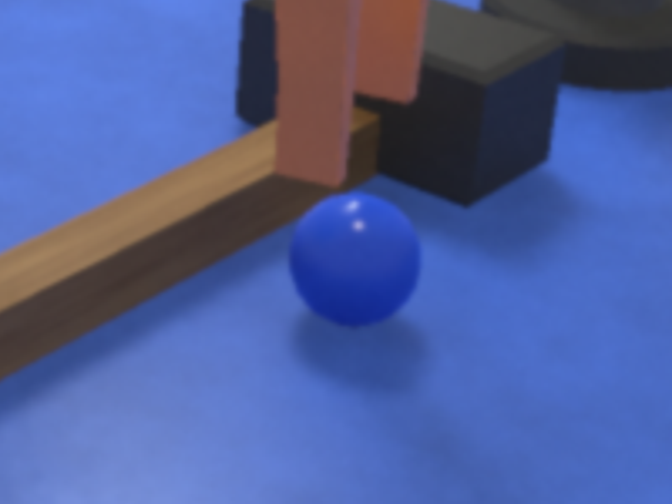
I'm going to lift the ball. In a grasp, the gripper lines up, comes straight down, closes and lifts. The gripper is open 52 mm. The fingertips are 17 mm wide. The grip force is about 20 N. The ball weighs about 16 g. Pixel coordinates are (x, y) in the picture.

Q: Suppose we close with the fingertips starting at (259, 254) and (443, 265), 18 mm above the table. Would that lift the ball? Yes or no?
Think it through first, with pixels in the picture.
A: Way in: clear.
The fingers overlap it by 19 mm from their tips.
Width at the pads: 37 mm
Once gripped, the pads press on it head-on.
Weight: about 16 g
Center of mass: (354, 260), 1 mm horizontally from the middle of where it's gripped
The pads can hold that.
Answer: Yes
